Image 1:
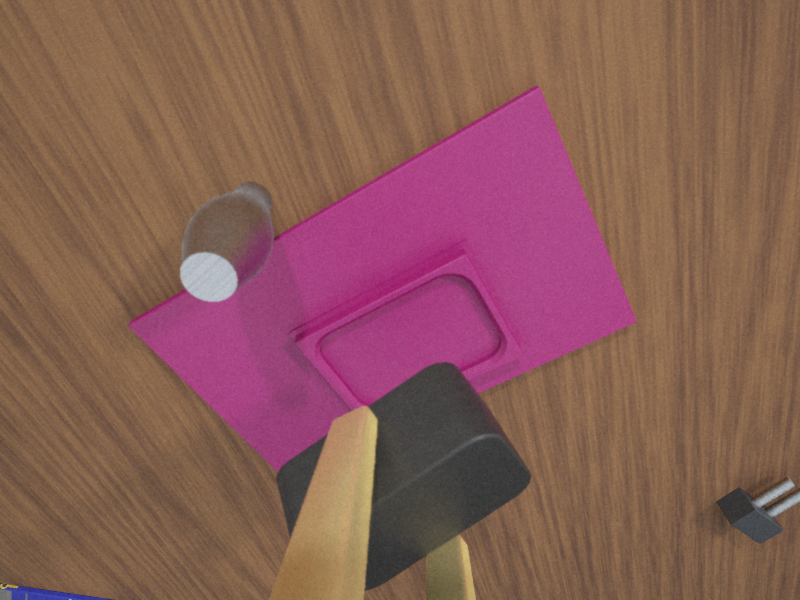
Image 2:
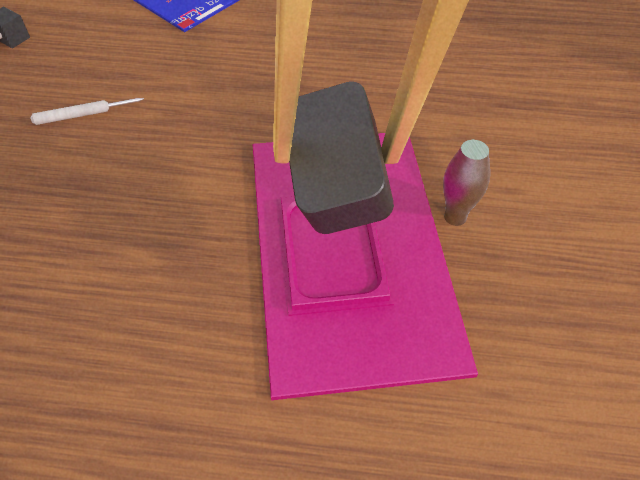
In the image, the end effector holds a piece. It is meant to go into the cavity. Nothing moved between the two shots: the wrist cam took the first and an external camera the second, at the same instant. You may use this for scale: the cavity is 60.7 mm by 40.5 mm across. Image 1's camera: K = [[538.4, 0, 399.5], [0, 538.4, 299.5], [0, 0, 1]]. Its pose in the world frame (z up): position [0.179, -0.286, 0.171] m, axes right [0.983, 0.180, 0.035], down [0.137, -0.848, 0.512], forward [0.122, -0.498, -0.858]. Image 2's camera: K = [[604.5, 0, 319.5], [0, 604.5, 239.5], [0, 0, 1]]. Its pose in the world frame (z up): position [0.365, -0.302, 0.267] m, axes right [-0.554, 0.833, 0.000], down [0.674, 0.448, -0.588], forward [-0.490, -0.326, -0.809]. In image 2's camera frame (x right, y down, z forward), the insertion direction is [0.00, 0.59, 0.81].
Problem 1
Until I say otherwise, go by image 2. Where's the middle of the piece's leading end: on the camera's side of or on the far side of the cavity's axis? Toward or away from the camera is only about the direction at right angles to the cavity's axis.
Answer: Far side
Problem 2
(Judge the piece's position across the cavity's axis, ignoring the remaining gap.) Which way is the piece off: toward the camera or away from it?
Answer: Away from the camera, 8.2 mm.
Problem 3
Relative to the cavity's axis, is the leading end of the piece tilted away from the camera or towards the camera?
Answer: Away
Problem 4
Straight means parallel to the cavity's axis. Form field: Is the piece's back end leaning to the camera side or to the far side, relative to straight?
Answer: The back end leans 15.3° to the camera side.
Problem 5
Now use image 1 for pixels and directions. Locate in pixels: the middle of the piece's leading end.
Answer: (387, 442)
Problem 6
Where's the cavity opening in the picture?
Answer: (411, 350)
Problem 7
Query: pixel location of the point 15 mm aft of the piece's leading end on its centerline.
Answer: (406, 486)
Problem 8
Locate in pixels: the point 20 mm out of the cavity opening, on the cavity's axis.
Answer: (414, 385)
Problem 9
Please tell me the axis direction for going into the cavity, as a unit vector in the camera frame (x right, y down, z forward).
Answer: [-0.04, -0.51, 0.86]
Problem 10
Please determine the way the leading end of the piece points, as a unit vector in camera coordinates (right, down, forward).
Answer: [-0.36, -0.60, 0.72]
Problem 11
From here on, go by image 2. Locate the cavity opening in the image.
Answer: (332, 243)
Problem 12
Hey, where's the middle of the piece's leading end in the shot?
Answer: (344, 171)
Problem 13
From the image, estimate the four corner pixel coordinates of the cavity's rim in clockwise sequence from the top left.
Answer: (288, 202), (361, 195), (381, 288), (299, 297)
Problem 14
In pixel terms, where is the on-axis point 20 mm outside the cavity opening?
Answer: (333, 219)
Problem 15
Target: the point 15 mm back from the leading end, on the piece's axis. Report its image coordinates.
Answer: (336, 156)
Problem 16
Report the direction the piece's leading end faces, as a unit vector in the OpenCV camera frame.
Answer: [0.26, 0.35, 0.90]
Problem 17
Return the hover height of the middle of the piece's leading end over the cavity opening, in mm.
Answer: 46.4
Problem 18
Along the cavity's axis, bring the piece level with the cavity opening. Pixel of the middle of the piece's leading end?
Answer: (341, 231)
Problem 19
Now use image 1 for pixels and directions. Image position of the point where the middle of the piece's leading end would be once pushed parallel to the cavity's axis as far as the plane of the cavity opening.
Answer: (385, 347)
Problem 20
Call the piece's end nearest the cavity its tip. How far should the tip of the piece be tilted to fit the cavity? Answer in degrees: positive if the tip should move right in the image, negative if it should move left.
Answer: +18.7°
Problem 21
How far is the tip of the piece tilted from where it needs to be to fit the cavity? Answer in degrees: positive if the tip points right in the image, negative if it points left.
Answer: -18.7°
